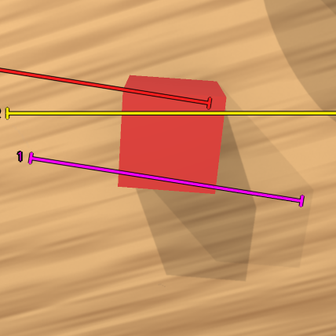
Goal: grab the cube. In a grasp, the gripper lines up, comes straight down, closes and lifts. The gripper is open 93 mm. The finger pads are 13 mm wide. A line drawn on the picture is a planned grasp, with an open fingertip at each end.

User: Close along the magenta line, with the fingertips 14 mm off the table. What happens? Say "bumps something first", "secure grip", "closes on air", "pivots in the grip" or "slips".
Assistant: secure grip
